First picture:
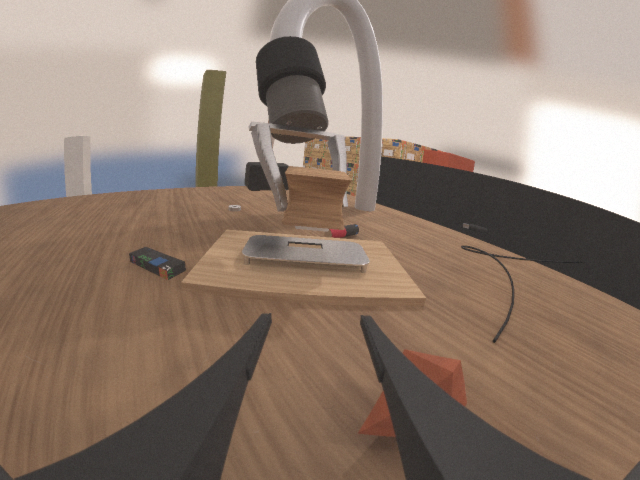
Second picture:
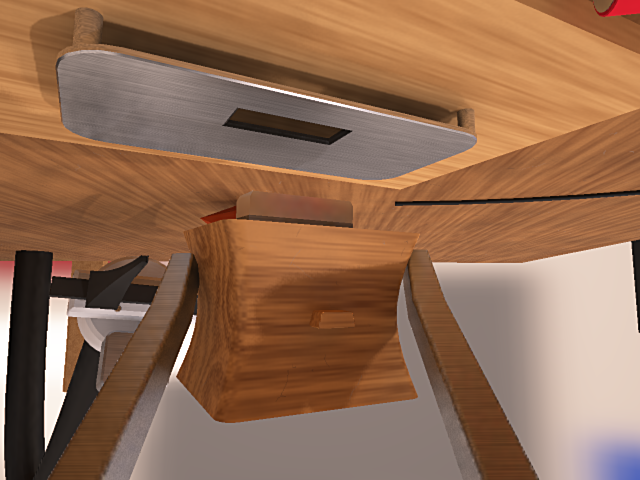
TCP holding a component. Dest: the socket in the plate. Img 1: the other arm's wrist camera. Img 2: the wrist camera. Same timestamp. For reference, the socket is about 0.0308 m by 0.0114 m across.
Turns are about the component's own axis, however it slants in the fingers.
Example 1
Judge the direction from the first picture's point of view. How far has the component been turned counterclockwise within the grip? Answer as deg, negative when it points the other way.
-29

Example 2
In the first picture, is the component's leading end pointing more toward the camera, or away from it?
away

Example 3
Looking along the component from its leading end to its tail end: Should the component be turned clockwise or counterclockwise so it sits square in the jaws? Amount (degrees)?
29° clockwise

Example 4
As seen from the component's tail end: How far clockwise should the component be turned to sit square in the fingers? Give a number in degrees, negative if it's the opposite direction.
-29
